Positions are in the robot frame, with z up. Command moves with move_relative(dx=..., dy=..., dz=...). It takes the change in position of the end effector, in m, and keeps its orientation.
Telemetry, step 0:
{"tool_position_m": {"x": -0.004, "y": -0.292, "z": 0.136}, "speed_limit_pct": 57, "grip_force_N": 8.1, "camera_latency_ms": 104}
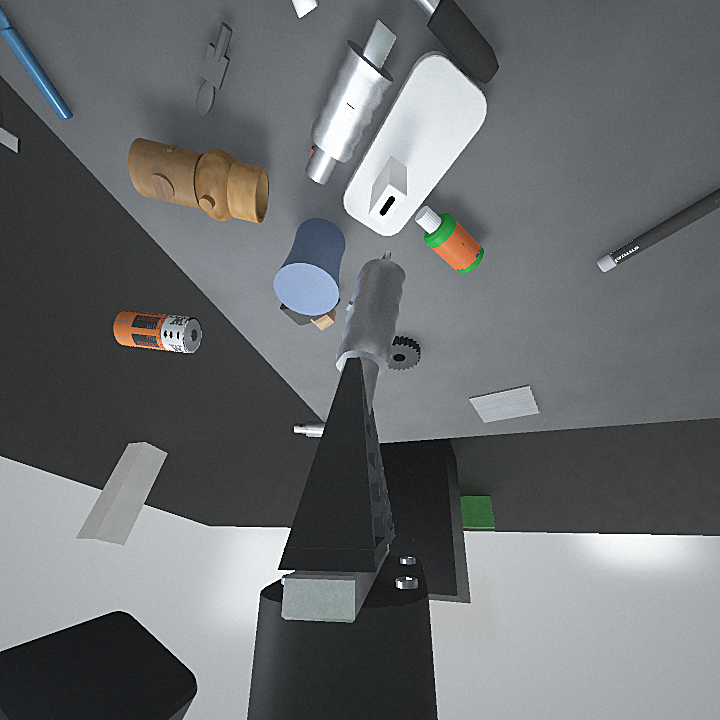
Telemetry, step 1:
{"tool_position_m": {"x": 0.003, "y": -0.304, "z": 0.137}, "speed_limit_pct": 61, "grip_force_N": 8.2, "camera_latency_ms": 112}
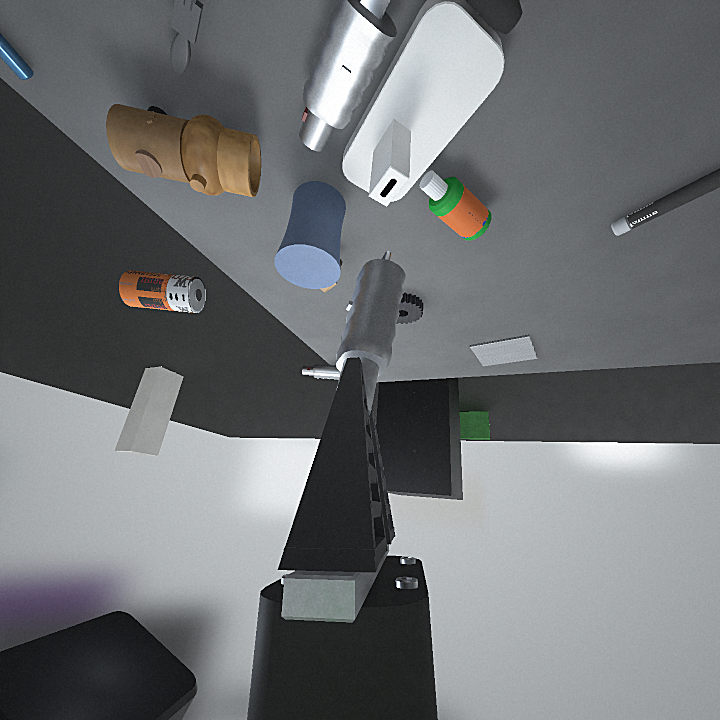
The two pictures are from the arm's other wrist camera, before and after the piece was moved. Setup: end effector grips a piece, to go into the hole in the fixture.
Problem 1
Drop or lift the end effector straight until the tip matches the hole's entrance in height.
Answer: move_relative(dx=0.000, dy=0.000, dz=-0.038)

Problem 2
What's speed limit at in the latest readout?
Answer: 61%
